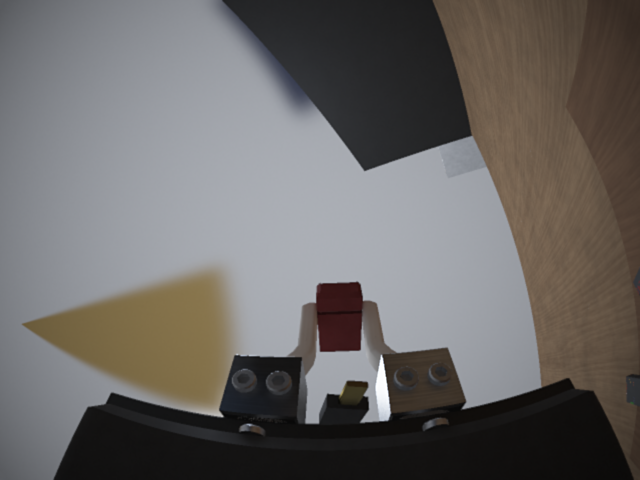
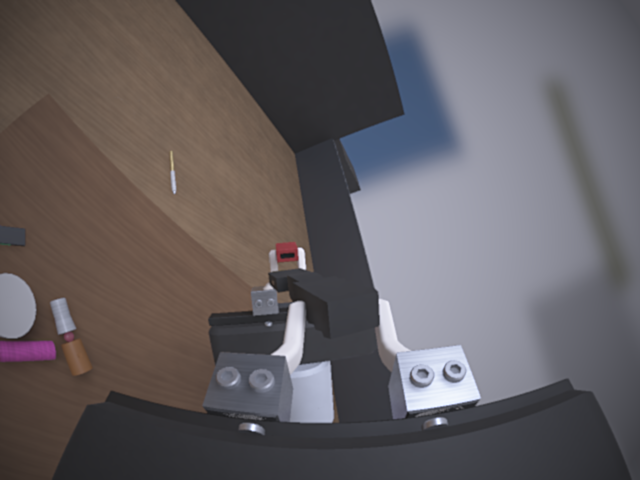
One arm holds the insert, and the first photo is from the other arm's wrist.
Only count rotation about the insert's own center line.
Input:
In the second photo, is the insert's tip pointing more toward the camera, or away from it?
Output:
Away
